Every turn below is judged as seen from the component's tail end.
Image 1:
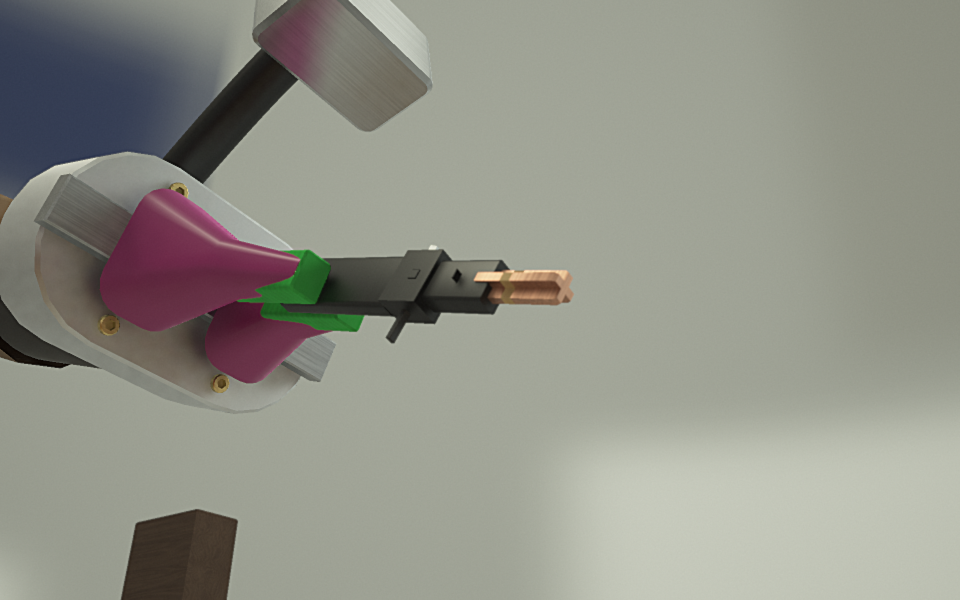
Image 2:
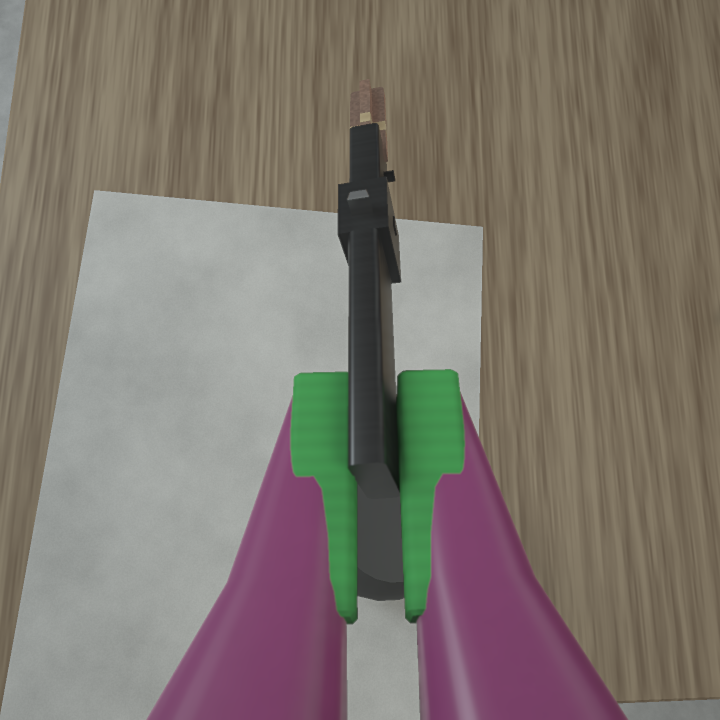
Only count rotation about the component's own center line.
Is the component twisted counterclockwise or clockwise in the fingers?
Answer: counterclockwise

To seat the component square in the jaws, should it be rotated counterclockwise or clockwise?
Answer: clockwise

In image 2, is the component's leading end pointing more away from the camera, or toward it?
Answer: away
